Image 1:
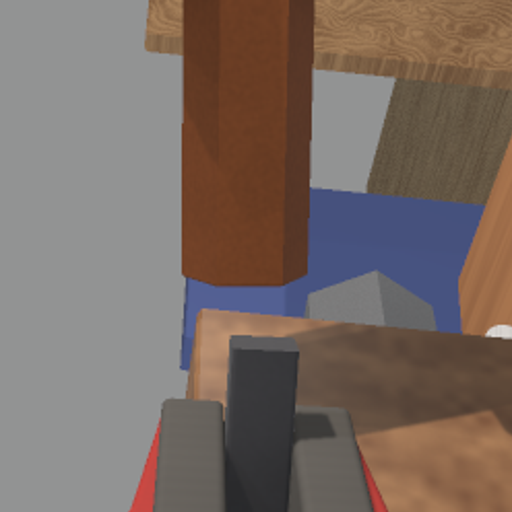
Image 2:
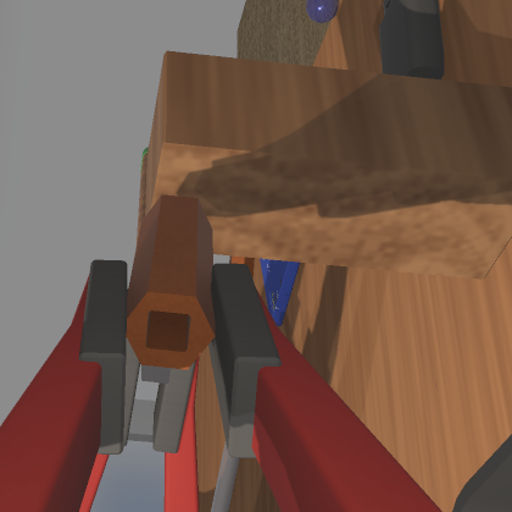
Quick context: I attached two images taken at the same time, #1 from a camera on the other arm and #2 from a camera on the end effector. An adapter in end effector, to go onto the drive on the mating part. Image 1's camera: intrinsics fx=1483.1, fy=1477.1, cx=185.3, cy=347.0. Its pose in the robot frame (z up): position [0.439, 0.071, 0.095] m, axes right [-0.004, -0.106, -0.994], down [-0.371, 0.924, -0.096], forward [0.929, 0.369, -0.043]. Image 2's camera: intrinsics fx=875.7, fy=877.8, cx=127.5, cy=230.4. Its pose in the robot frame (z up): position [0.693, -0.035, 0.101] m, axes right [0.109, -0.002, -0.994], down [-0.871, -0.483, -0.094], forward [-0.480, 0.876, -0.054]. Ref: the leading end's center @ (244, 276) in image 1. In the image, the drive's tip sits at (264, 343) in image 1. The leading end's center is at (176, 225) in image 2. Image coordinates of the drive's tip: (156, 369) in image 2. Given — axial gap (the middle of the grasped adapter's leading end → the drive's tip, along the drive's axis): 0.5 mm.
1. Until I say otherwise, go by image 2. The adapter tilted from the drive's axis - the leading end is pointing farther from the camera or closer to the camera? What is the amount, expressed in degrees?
Closer, 1 degree

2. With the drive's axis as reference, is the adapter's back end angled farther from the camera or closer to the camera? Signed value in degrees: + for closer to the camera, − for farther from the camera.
-1

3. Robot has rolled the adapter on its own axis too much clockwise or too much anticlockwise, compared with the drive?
anticlockwise
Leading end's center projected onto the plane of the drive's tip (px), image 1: (244, 280)
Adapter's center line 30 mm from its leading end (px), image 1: (248, 19)
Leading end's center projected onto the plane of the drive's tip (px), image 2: (176, 224)

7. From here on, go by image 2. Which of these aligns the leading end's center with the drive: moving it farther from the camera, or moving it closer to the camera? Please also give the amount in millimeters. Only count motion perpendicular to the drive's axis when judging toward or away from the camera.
Farther, 34.4 mm

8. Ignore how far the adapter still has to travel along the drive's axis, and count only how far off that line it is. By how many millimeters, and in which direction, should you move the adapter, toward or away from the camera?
34.4 mm away from the camera
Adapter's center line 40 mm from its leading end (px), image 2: (170, 307)
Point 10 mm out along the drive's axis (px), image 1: (270, 240)
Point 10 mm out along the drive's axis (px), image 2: (156, 392)
